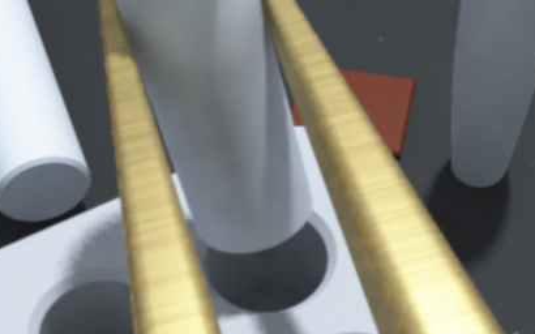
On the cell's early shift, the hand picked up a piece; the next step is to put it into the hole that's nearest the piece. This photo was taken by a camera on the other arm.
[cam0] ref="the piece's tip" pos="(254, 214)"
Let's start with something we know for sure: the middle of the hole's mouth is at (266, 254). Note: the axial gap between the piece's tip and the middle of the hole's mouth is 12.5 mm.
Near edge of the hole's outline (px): (269, 307)
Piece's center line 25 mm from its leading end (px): (226, 121)
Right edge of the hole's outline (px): (328, 250)
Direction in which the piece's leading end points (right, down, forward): [0.23, 0.64, 0.73]
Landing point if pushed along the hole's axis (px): (257, 247)
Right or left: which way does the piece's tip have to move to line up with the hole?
Right
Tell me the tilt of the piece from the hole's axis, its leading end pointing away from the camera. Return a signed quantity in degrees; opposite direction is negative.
-15
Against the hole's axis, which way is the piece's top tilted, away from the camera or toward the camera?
Away
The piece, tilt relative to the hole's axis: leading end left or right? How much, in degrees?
Right, 10 deg
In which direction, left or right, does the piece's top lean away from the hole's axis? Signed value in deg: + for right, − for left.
-10
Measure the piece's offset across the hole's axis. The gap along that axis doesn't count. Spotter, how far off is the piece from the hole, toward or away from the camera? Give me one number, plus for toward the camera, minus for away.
-2 mm
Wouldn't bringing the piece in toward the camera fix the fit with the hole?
Yes
